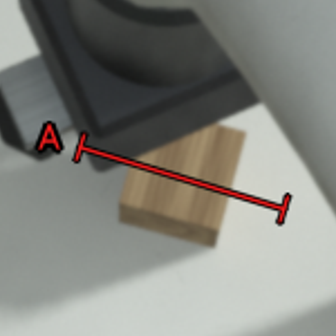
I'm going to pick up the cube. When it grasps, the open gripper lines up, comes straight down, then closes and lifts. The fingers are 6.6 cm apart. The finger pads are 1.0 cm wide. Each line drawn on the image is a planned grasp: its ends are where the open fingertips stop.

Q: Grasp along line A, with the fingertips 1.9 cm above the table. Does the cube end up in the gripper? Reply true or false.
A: true
